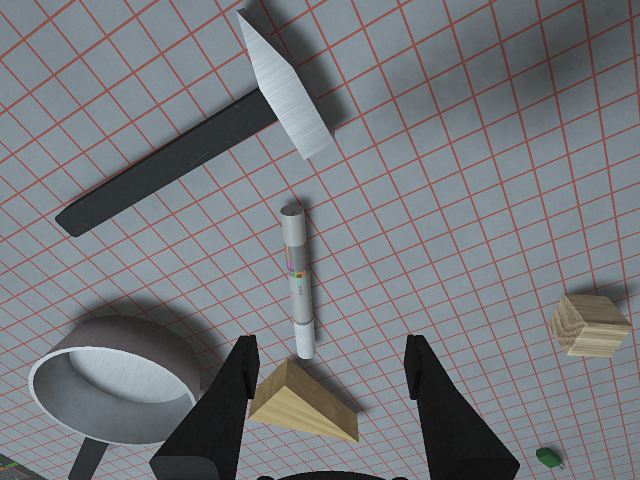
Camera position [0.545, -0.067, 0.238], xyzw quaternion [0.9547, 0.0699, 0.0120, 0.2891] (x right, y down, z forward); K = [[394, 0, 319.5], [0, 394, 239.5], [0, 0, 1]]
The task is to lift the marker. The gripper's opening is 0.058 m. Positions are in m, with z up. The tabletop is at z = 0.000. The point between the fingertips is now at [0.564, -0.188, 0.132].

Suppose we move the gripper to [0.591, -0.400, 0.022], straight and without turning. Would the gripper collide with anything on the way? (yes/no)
yes
